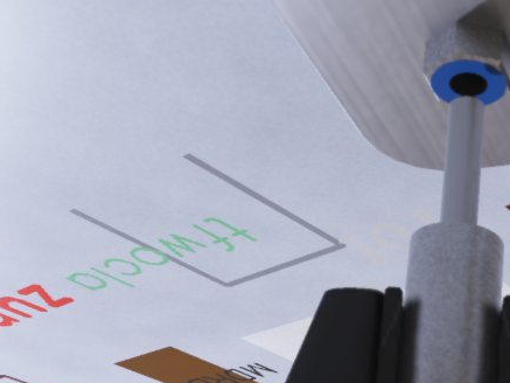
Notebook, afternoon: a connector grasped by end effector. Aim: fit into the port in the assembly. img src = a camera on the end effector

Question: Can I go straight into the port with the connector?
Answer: Yes. It's lined up and straight, so guide it straight in.
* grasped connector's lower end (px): (467, 102)
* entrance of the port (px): (468, 84)
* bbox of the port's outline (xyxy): [449, 72, 487, 96]
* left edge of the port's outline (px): (449, 82)
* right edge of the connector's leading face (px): (479, 103)
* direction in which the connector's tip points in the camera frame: [0.07, -0.91, 0.41]
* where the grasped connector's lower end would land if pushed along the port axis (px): (468, 85)
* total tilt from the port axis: 0°
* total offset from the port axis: 0 mm
